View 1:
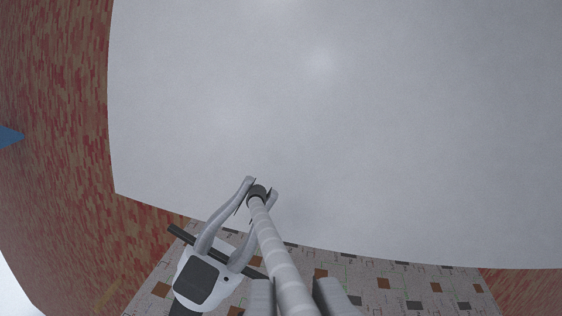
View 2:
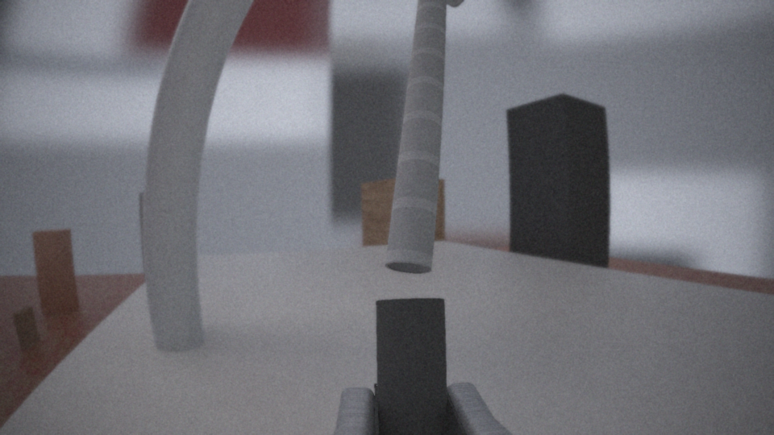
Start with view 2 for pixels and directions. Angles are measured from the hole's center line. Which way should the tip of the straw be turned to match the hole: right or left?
Right

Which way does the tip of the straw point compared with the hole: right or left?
Left

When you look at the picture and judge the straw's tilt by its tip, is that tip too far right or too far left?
The tip is too far left.

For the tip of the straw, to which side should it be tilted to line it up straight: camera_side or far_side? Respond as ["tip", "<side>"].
["tip", "far_side"]

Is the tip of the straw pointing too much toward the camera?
Yes

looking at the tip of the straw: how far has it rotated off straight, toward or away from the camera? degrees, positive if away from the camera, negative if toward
-5°
